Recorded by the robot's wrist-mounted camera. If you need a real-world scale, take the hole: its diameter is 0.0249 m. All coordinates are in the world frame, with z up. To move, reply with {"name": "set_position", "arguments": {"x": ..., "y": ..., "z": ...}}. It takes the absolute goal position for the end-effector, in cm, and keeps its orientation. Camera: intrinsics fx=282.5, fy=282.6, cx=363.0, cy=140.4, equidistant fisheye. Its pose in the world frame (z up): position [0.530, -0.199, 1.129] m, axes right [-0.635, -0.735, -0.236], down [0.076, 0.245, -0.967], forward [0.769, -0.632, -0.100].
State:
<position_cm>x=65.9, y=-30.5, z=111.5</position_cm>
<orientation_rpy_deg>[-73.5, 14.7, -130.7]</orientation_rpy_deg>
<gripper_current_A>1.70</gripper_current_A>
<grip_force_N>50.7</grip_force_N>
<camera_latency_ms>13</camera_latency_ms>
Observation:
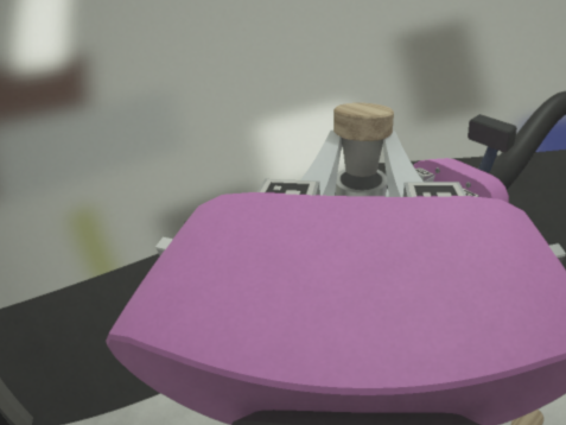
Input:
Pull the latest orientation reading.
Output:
[-73.5, 14.7, -130.7]

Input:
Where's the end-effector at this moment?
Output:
x=65.9, y=-30.5, z=111.5
